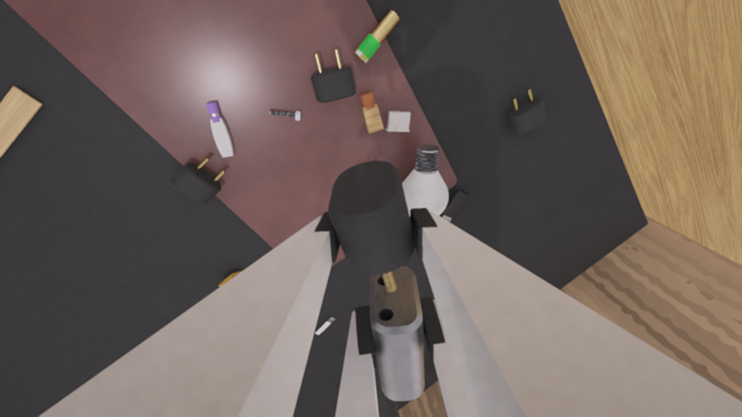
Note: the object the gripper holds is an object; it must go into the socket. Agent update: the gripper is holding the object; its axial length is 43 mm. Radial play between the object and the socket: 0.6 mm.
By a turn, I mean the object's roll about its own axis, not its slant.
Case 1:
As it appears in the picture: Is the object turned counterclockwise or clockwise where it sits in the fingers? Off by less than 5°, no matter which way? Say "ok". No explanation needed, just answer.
ok
